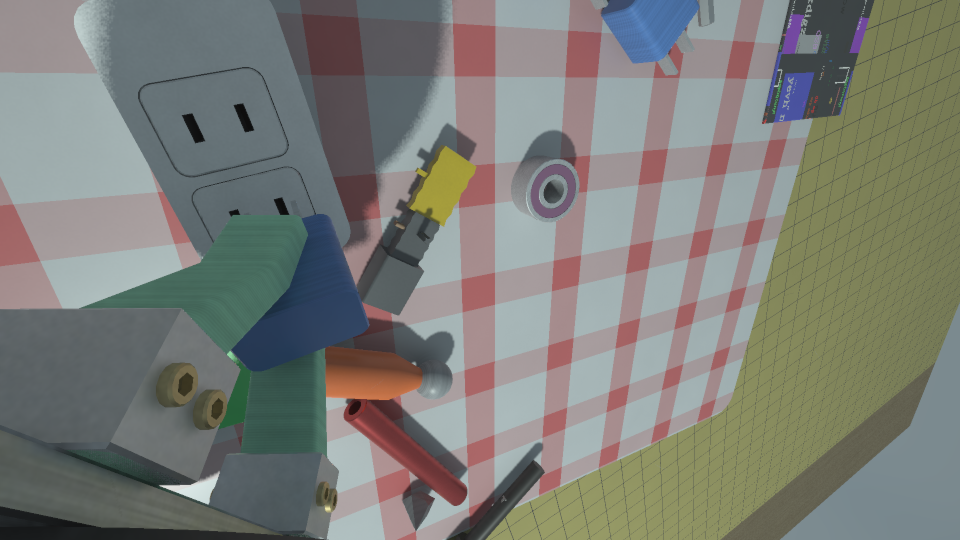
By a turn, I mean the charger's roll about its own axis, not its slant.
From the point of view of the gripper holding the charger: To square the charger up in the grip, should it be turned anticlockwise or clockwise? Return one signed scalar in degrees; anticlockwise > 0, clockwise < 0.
0
